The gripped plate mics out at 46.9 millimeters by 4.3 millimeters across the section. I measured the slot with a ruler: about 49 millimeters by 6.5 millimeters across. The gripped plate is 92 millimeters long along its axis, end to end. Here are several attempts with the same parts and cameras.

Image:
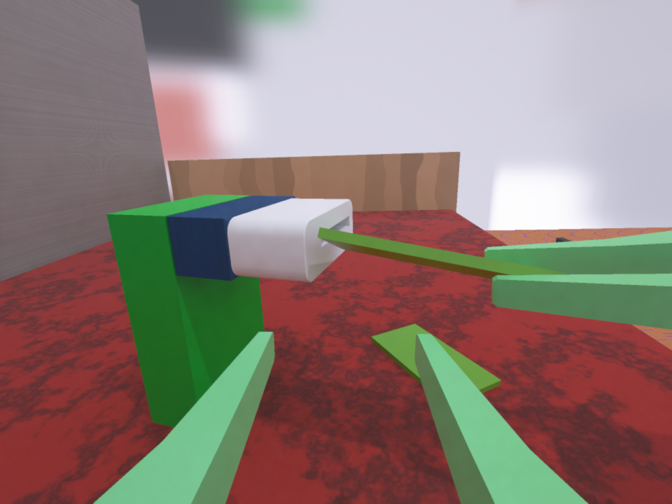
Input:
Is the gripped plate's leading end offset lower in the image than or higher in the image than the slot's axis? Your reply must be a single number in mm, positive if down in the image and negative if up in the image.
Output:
5
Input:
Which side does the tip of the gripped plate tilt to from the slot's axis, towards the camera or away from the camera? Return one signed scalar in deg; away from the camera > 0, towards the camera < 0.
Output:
-2.3
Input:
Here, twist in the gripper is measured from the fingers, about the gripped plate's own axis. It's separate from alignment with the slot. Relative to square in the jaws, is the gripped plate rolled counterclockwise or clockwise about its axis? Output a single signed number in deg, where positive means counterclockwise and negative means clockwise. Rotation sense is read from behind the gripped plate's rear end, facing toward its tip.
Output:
-22.4
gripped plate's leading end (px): [332, 239]

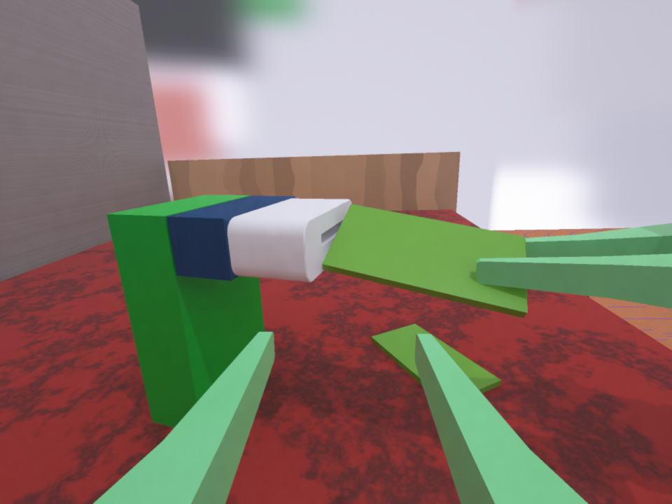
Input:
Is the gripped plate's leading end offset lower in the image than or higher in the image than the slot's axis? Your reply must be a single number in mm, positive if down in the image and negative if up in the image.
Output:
3
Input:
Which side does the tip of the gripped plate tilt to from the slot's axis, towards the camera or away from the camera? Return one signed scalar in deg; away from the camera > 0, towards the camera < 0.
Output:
-2.7
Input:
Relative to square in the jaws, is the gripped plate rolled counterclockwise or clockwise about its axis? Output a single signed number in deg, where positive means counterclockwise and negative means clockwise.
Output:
29.7
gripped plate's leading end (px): [337, 234]

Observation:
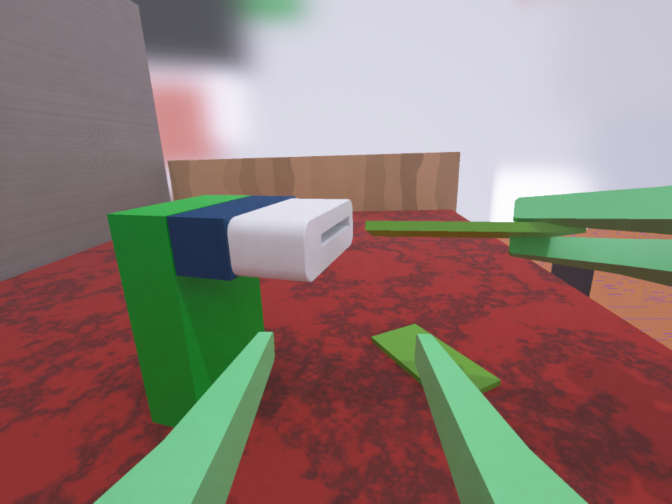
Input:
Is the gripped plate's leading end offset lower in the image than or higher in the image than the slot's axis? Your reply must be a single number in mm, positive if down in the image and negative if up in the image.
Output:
-1
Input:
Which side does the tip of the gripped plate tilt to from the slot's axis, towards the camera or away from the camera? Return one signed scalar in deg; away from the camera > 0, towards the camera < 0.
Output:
-7.6
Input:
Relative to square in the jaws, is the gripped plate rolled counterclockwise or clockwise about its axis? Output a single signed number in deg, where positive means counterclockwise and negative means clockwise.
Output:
23.4
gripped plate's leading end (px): [369, 229]

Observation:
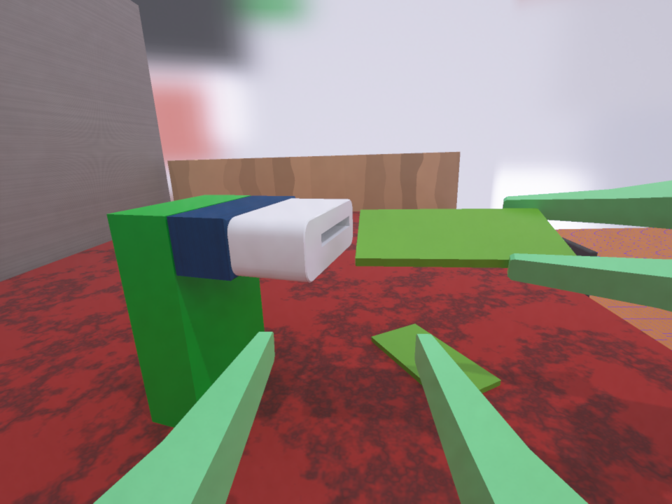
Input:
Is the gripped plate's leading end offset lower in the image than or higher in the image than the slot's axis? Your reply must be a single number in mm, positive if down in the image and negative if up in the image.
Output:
2
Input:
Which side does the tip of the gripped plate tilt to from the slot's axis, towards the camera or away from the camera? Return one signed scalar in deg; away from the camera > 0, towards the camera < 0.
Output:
-10.9
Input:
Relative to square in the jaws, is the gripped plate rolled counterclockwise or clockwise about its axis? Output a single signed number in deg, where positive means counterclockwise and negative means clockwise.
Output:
-0.5
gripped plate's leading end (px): [358, 234]

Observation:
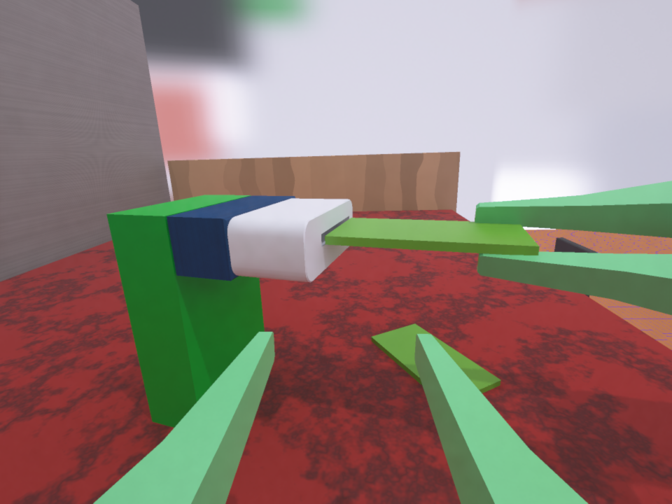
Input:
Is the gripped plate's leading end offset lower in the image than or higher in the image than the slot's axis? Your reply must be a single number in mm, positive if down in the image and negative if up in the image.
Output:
0
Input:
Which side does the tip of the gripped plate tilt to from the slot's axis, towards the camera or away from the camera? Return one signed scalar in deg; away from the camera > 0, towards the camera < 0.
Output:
-0.2
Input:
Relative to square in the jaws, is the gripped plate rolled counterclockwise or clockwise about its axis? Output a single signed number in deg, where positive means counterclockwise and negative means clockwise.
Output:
-19.3
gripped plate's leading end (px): [339, 229]

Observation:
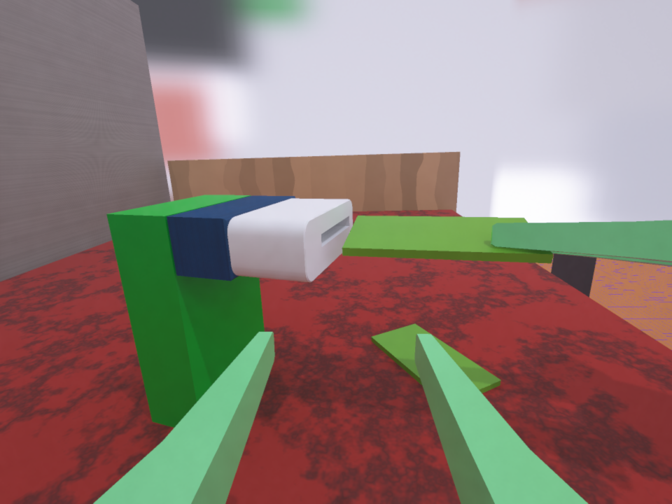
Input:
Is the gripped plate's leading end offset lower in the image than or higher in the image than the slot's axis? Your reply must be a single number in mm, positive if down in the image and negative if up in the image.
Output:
2
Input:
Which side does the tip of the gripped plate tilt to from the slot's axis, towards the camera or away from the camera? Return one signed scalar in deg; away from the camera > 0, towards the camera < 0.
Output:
-5.1
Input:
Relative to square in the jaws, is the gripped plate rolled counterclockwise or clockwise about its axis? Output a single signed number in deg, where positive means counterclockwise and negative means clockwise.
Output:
25.1
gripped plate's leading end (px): [350, 233]

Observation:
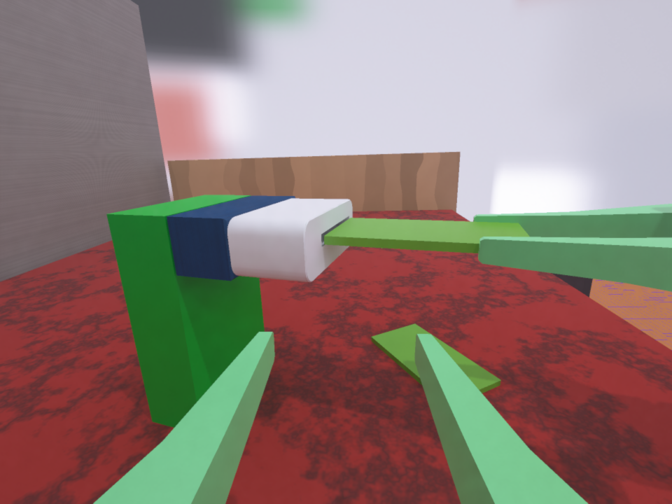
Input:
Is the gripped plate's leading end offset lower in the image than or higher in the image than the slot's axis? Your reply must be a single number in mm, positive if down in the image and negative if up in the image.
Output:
0
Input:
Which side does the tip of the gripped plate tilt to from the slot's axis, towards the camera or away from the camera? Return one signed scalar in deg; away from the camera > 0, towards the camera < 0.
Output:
0.0
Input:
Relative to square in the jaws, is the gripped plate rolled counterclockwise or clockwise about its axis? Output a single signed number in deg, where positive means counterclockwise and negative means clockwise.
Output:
0.0
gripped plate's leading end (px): [338, 229]

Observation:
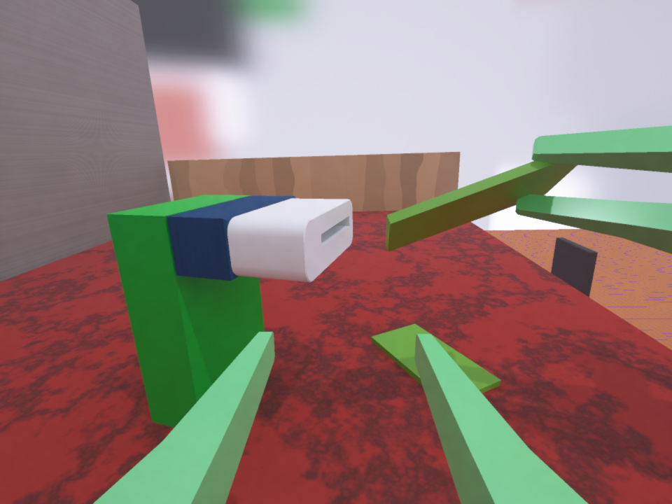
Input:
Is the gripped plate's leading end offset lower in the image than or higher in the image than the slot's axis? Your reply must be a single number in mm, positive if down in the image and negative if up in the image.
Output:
2
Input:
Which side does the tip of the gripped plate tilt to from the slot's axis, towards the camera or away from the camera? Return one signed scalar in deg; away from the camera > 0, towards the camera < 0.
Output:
-17.2
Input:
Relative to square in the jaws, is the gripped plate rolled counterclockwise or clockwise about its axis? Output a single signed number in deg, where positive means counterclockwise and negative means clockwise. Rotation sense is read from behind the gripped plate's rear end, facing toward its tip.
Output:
17.4
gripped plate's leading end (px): [387, 235]
